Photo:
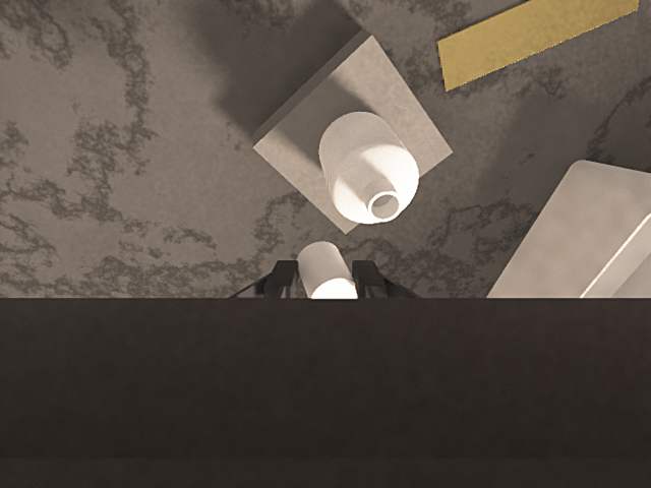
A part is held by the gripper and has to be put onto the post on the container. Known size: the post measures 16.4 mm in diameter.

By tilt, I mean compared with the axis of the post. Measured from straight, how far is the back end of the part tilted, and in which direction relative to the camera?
3°, away from the camera
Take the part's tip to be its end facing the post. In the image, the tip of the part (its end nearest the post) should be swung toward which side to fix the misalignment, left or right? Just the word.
right
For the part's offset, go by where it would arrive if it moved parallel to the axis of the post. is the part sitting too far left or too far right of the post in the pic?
too far left
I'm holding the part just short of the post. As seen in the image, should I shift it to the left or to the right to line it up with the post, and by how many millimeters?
To the right, 36.9 mm
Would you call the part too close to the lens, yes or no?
No
